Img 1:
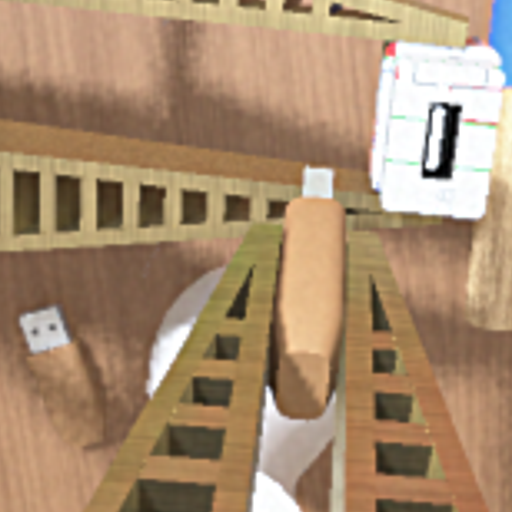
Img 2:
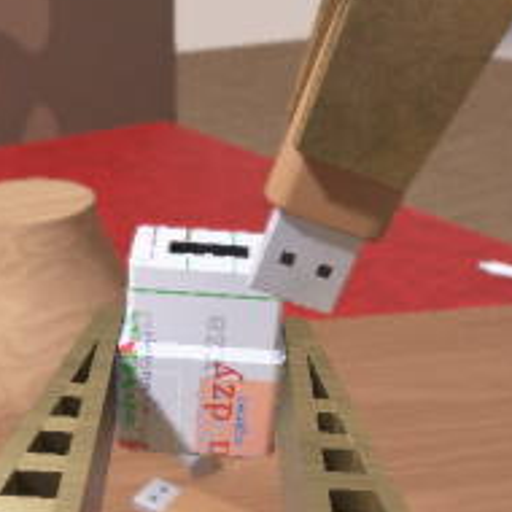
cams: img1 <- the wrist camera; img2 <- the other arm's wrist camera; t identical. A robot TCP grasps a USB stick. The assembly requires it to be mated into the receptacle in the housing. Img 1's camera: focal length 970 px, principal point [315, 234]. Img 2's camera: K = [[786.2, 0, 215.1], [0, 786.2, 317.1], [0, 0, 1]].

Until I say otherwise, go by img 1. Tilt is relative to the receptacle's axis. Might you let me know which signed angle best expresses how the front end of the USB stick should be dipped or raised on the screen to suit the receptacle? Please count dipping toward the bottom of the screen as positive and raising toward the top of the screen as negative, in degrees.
+16°

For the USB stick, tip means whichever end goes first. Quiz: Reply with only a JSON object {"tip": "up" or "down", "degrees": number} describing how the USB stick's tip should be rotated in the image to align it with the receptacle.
{"tip": "down", "degrees": 16}

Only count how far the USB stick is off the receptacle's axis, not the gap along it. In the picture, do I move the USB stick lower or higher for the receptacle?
Move it higher in the picture.

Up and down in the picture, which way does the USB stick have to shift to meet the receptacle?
Up

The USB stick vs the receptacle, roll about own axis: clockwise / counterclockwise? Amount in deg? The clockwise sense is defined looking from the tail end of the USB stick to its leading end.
0°

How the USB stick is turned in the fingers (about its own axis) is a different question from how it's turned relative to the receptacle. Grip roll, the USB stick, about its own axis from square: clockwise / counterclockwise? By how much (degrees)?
0°

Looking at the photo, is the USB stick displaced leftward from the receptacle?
Yes

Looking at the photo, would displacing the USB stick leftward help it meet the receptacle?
No
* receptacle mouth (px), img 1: [441, 141]
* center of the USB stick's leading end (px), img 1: [316, 199]
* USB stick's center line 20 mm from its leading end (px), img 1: [311, 272]
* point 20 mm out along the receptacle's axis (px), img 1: [452, 172]
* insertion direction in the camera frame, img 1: [0.05, -0.31, 0.95]
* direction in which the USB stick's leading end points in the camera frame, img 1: [0.04, -0.56, 0.83]
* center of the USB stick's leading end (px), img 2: [288, 295]
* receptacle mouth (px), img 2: [209, 249]
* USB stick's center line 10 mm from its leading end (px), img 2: [316, 230]
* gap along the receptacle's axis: 2 mm
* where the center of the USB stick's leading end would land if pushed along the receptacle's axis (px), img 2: [286, 306]
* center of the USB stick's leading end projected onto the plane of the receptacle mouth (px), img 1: [317, 196]

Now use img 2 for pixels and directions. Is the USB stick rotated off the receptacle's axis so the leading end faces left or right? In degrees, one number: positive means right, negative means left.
-16

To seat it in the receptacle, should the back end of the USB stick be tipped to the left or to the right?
left

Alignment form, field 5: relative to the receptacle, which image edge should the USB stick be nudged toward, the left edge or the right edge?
Left edge

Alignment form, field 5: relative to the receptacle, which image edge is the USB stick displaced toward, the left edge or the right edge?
Right edge
